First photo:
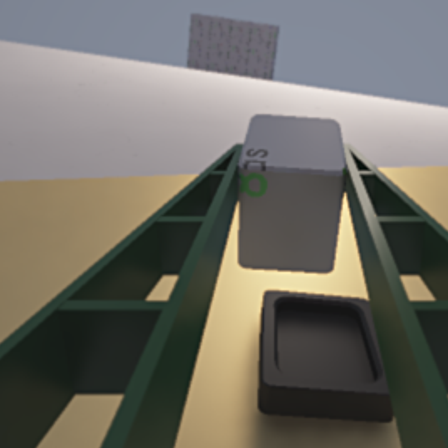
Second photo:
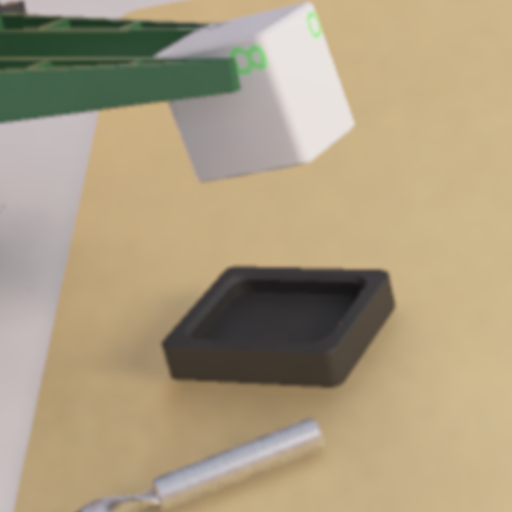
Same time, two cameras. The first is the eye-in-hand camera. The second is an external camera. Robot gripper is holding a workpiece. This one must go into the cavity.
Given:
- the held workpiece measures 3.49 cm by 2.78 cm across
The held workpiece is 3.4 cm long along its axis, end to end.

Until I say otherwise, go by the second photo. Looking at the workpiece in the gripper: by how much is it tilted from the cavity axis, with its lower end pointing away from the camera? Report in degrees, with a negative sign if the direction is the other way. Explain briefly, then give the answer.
If it were straight, the workpiece would be seen about 67° from end-on
It's seen about 77° from end-on
Its tail end leans 77 - 67 = 10° away from the camera, so its lower end points towards the camera
Answer: -10
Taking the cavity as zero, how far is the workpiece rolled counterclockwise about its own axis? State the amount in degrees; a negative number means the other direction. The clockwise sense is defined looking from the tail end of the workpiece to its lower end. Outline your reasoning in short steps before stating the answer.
Across its lower end, its midline runs from x=225, y=164 to x=331, y=144
Matched to the cavity, that would run from x=223, y=166 to x=333, y=143
So it's rolled about 3° clockwise
Answer: -3
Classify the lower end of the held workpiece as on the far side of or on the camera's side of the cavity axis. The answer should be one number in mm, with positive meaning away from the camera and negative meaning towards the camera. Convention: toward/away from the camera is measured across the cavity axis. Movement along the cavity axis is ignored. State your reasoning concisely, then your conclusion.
The second photo: lower end at x=277, y=154, cavity at x=276, y=306
The first photo: lower end at x=287, y=235, cavity at x=323, y=334
Let g be the gap along the axis, d the offset away from the second photo's camera, and s the offset to the right in the second photo
s ≈ 9.2 mm
In the second photo it looks 37.4 mm out along the axis: 0.88 g + 0.47 d - 0.01 s = 37.4
In the first photo it looks 25.8 mm out along the axis: 0.8 g - 0.41 d + 0.43 s = 25.8
Solving: g = 34.8 mm, d = 14.6 mm
Answer: +14.6
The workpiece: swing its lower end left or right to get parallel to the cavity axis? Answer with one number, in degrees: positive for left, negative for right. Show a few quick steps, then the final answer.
Lower end at x=277, y=154
30 mm back along its center line: x=236, y=43
If it were straight, that would be at x=251, y=44
The difference has a component of 14.7 px left
At about 4.07 px/mm, that's 14.7 / 4.07 = 3.6 mm
Its tail end leans asin(3.6 / 30) = 7° that way, so its lower end points right
Answer: +7
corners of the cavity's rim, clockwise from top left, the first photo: x=277, y=296, x=358, y=304, x=382, y=381, x=279, y=373
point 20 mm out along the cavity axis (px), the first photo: x=333, y=282
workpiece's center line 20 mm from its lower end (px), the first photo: x=291, y=180
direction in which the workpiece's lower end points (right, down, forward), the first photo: [-0.07, 0.88, 0.46]
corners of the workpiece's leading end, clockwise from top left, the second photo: x=199, y=184, x=249, y=146, x=354, y=126, x=308, y=164
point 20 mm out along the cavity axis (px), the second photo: x=259, y=237
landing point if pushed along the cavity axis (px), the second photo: x=305, y=273
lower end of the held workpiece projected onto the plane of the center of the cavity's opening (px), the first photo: x=273, y=328
